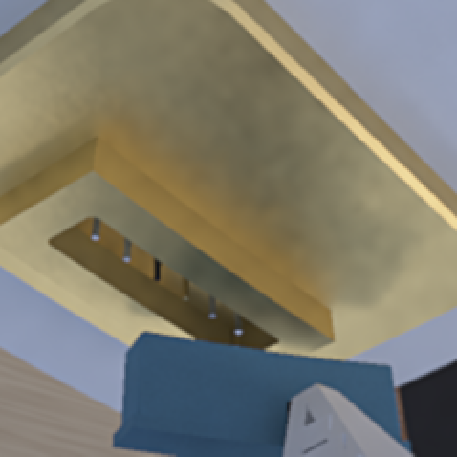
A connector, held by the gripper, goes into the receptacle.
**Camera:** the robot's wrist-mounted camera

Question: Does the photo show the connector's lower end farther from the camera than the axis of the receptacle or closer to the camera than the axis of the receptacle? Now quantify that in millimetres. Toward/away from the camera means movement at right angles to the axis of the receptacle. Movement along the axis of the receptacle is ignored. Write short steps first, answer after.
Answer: Leading end at (262, 362), receptacle at (171, 297)
Gap along the axis ≈ 4.4 mm
Pushed straight in, it lands at (261, 338)
Its miss has a component of 42.6 px farther from the camera
Scale that way ≈ 3.77 px/mm
Offset = 42.6 / 3.77 = 11.3 mm
So: farther, 11.3 mm
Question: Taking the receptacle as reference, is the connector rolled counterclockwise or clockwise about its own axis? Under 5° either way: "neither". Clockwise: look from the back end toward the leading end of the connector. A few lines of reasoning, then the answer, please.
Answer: Across its leading end, its midline runs from (132, 341) to (379, 375)
Matched to the receptacle, that would run from (172, 315) to (336, 397)
So it's rolled about 29° counterclockwise
So: counterclockwise
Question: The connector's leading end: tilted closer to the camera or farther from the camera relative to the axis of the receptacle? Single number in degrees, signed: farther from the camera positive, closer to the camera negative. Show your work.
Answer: If it were straight, the connector would be seen about 59° from end-on
It's seen about 65° from end-on
Its back end leans 65 - 59 = 6° farther from the camera, so its leading end points closer to the camera
So: -6
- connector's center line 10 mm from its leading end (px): (265, 424)
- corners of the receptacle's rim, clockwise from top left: (44, 241), (93, 214), (282, 341), (235, 362)
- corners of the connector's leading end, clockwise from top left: (142, 329), (393, 364), (365, 386), (123, 353)
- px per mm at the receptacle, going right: 7.3
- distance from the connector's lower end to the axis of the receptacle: 16.9 mm
